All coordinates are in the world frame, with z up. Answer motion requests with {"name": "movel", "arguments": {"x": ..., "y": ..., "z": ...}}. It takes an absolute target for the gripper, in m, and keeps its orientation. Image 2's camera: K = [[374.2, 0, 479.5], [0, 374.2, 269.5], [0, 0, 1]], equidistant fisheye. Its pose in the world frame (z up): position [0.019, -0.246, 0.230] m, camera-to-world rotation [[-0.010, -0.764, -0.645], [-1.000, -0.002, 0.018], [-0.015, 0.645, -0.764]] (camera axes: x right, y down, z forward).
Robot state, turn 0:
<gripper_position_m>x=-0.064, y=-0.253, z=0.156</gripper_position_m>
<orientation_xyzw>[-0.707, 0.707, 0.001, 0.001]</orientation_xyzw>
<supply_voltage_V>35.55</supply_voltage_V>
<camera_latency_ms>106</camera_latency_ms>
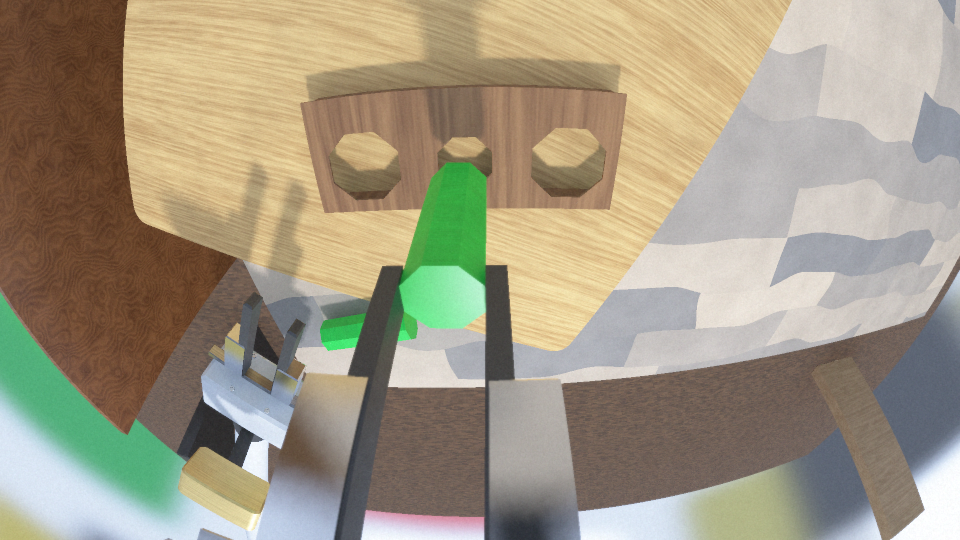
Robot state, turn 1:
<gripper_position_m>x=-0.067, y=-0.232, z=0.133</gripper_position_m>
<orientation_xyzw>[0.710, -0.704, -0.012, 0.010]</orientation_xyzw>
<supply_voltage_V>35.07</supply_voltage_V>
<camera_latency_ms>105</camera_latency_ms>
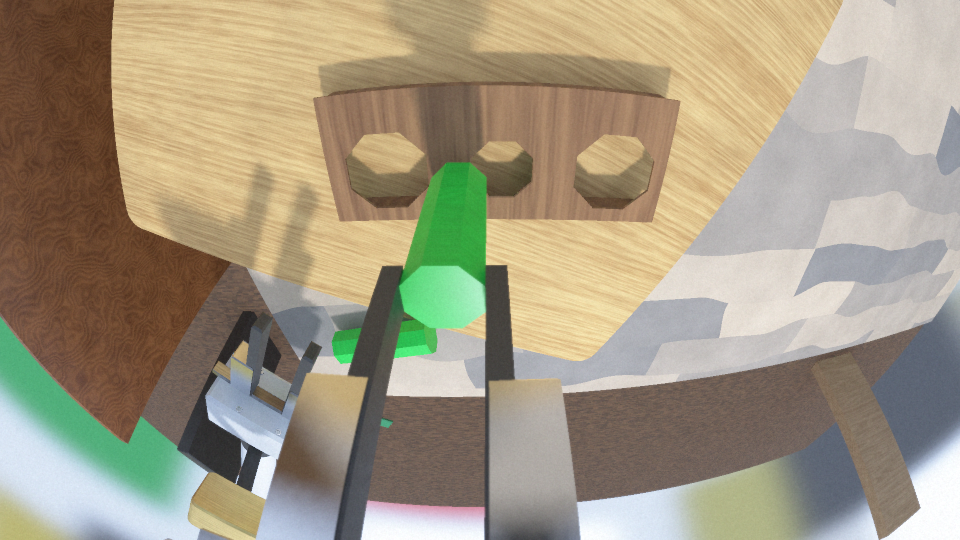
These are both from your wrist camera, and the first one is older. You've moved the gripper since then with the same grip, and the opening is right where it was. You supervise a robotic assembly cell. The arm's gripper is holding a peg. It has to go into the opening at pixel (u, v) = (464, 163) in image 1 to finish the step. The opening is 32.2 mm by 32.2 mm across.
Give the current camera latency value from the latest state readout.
105 ms

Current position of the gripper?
x=-0.067, y=-0.232, z=0.133

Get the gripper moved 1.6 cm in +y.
{"name": "movel", "arguments": {"x": -0.067, "y": -0.216, "z": 0.133}}

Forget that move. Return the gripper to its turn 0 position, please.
{"name": "movel", "arguments": {"x": -0.064, "y": -0.253, "z": 0.156}}
